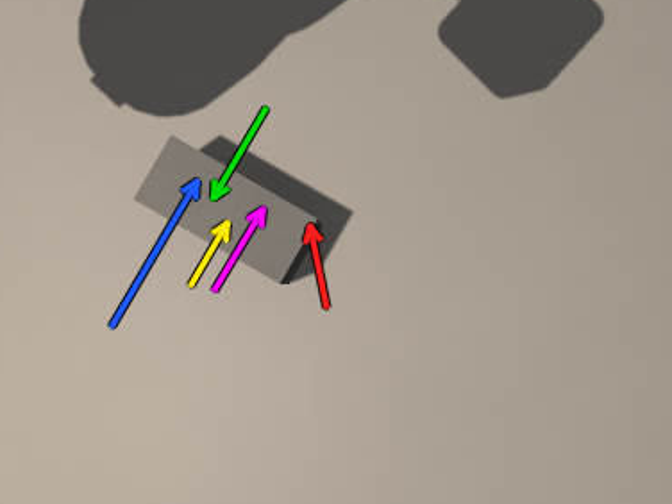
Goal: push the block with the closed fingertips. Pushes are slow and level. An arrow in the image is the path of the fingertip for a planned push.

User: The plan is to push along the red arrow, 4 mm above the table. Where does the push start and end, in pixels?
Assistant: From (326, 306) to (310, 226)

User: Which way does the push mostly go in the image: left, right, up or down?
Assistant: up

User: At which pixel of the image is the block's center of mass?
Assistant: (234, 213)

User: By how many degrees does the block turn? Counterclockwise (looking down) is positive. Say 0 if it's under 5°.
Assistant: 13
